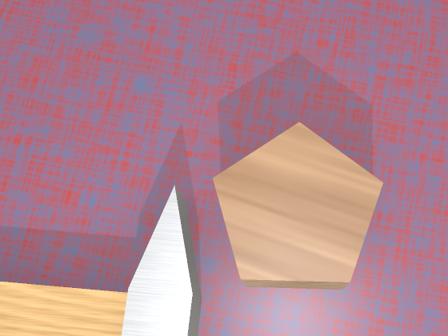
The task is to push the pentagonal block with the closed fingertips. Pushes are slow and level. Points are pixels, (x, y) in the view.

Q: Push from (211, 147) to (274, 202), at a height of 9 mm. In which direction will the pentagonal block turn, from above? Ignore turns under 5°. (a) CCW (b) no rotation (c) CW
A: b
